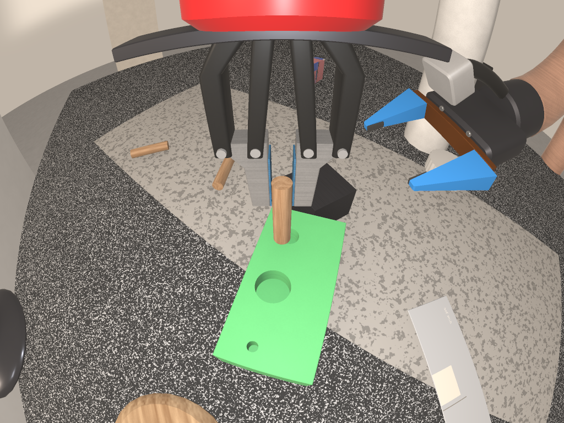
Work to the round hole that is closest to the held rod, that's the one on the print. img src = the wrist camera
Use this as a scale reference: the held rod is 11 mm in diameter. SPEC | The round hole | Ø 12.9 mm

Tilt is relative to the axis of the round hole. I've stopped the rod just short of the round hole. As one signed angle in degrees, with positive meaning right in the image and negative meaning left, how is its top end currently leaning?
-2°
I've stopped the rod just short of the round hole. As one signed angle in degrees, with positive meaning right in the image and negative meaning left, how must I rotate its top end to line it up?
2°
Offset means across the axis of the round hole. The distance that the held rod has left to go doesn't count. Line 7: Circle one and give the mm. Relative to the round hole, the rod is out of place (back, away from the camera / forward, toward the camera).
Forward, toward the camera, 5.6 mm
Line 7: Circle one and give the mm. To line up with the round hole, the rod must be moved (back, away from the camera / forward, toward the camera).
Back, away from the camera, 5.6 mm
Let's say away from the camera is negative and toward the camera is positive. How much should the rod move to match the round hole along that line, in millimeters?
-5.6 mm
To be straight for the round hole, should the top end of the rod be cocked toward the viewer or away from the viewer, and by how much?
Toward the viewer, 2°
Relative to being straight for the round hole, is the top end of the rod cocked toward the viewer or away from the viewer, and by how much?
Away from the viewer, 2°
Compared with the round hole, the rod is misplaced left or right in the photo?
Left
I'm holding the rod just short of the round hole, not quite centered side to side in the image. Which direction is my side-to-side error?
Leftward.
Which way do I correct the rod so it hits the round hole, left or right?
right
